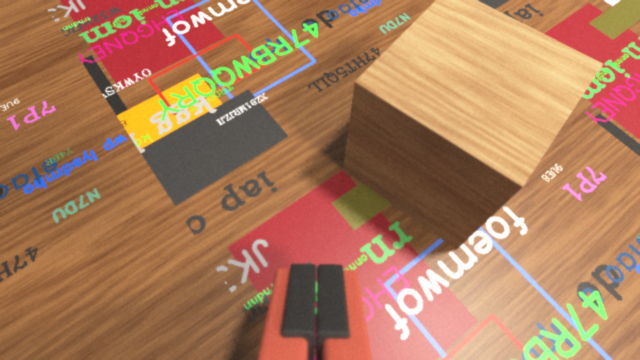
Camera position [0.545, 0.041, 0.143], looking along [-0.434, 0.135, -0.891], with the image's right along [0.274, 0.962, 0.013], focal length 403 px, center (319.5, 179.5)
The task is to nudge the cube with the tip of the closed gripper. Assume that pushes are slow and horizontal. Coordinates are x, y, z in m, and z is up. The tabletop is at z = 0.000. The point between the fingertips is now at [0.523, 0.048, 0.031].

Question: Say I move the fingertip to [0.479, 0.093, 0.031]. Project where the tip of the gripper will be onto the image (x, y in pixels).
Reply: [409, 126]

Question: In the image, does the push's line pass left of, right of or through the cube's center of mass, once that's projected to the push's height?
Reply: Left of it

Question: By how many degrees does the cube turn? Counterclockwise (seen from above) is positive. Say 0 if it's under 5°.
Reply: -10

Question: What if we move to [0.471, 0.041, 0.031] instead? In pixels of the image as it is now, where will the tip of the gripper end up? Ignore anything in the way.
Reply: [251, 143]

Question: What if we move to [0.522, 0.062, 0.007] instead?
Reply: [356, 291]
